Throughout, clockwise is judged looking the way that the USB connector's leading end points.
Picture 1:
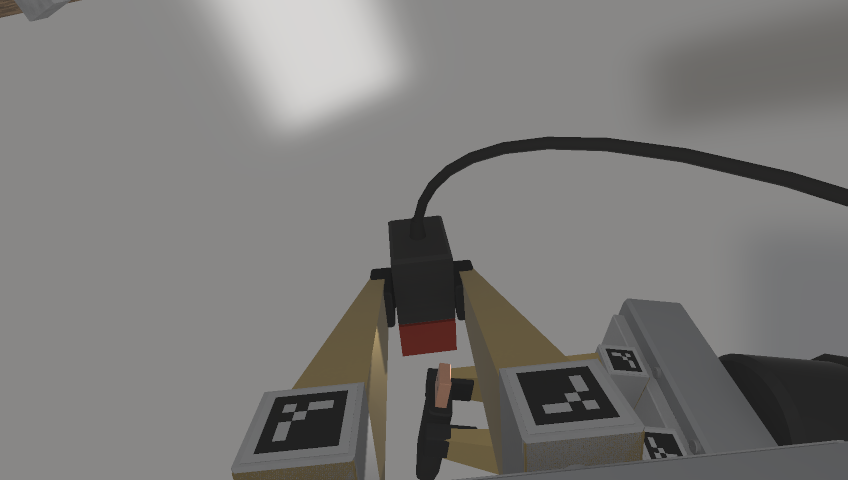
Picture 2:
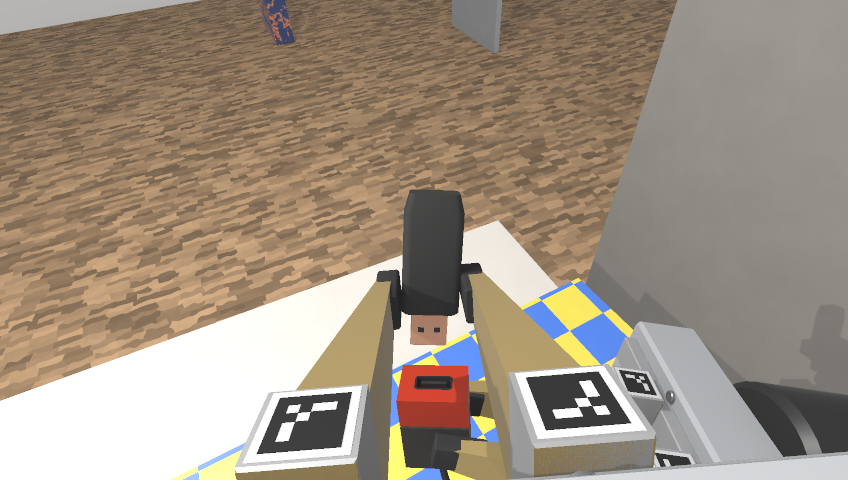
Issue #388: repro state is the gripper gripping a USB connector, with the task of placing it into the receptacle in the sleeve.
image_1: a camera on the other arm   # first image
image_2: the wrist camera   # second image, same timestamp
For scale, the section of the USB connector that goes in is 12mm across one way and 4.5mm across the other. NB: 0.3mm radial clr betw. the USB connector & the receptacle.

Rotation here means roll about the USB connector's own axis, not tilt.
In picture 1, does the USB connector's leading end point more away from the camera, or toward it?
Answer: Toward
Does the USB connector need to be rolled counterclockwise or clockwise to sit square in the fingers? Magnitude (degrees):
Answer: Clockwise, 1°
